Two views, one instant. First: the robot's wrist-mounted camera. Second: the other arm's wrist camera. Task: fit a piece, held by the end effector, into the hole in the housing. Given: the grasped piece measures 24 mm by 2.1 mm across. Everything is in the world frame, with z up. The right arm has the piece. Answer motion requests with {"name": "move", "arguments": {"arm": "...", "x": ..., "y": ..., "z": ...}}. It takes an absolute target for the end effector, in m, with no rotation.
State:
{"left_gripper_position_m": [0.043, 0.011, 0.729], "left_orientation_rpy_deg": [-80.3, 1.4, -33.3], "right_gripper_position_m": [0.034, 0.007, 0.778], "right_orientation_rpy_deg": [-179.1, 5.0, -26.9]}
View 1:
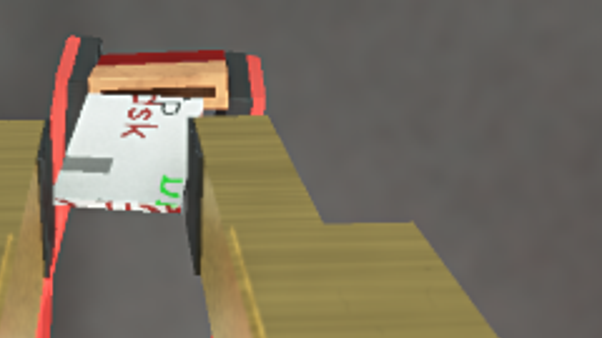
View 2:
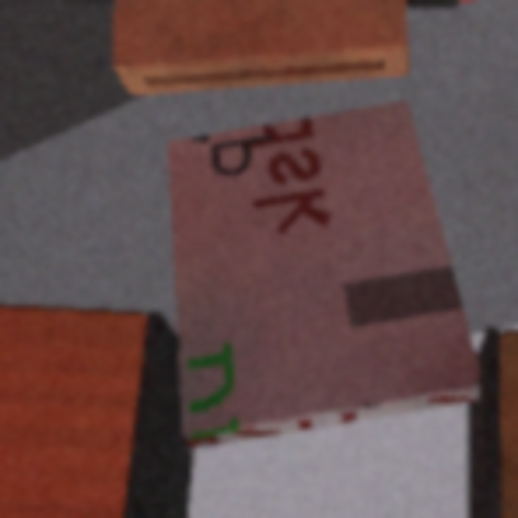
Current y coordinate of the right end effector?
0.007
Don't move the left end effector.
{"name": "move", "arguments": {"arm": "left", "x": 0.043, "y": 0.011, "z": 0.729}}
